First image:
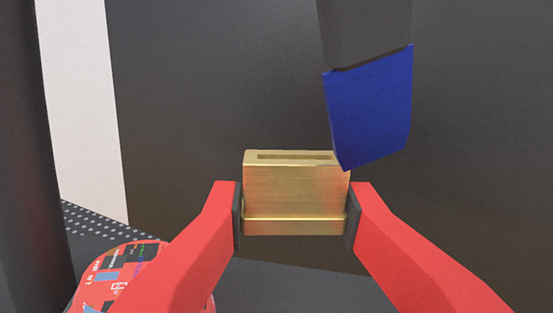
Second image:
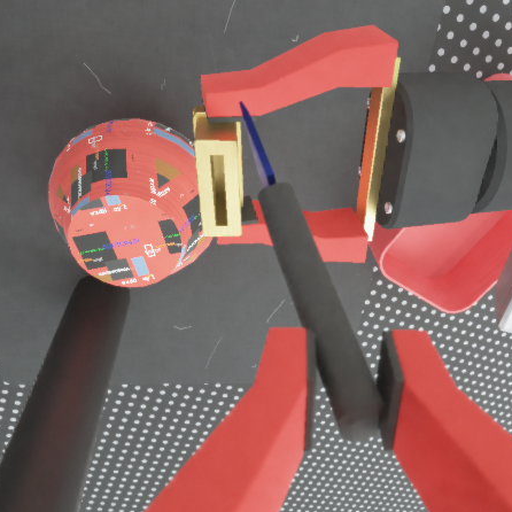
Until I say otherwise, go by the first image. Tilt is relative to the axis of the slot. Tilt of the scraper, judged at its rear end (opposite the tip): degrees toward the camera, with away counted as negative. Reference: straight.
16°
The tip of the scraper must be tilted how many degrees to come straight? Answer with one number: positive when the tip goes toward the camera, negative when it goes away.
+16°
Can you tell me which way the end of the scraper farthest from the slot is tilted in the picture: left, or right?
Left
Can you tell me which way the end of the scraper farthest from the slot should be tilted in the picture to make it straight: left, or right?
Right
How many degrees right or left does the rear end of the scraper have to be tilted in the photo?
12° right.
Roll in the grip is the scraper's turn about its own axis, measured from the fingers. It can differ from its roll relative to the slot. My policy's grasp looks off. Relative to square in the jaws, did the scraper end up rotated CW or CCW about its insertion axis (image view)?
CCW
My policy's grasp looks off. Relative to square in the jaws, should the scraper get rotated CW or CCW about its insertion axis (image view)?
CW
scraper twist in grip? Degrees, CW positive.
-8°
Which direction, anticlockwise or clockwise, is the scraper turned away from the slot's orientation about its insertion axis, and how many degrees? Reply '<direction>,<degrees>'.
anticlockwise,13
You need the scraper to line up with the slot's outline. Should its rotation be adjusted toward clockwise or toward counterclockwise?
It should be adjusted toward clockwise.
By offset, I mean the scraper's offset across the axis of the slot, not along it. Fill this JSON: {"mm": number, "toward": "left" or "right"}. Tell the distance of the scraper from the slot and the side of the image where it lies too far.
{"mm": 28.5, "toward": "right"}
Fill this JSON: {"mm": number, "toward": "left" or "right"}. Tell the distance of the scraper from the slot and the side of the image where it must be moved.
{"mm": 28.5, "toward": "left"}
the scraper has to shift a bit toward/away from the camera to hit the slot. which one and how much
away, 3.9 mm
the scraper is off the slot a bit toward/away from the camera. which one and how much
toward, 3.9 mm
